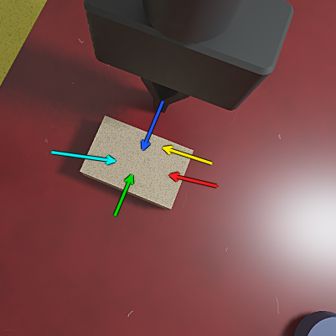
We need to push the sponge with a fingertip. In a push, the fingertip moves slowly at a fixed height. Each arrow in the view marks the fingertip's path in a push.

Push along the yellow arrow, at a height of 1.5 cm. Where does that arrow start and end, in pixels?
From [211, 163] to [164, 148]

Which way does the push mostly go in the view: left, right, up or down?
left

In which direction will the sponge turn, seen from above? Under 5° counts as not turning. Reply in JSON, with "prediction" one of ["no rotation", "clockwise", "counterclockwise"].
{"prediction": "counterclockwise"}
